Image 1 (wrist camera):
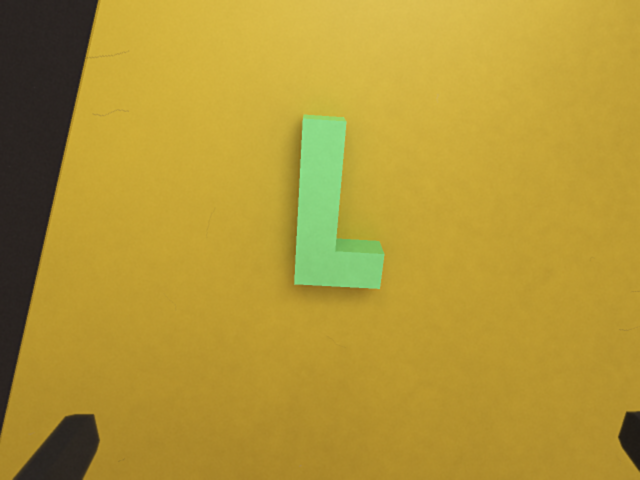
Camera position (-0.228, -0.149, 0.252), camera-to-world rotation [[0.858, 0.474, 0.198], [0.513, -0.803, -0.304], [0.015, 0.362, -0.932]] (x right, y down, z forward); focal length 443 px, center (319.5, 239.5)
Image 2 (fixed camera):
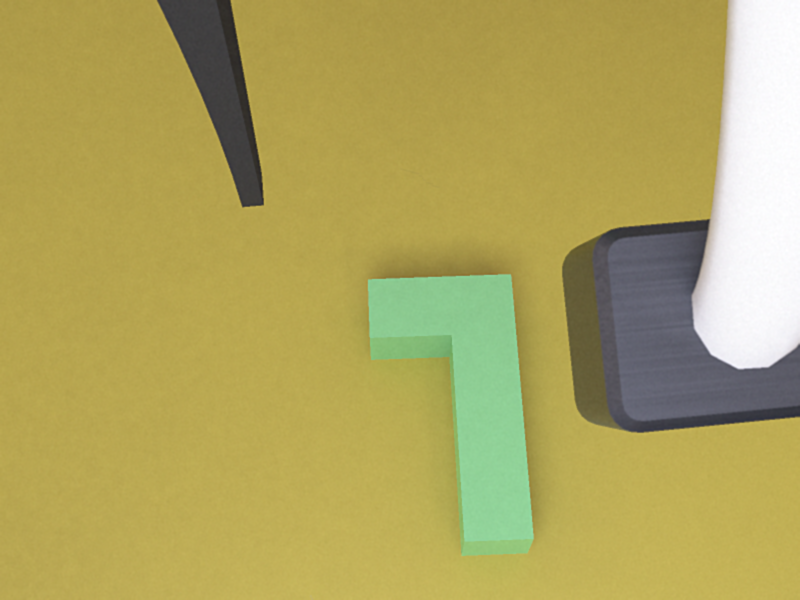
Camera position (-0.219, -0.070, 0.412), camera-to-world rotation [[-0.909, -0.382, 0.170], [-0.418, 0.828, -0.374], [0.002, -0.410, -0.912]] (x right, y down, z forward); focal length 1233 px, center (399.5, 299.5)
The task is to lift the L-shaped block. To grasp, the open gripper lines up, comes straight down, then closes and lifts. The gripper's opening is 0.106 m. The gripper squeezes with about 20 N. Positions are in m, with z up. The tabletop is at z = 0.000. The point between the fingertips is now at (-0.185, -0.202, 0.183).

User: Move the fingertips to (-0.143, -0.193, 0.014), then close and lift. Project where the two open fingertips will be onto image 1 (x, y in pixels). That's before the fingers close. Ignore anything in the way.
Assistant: (307, 221) and (493, 222)

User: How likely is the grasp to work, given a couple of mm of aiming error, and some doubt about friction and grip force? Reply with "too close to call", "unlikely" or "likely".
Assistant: unlikely

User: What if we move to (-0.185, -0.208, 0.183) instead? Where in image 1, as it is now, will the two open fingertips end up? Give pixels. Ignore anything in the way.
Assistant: (84, 450) and (598, 446)
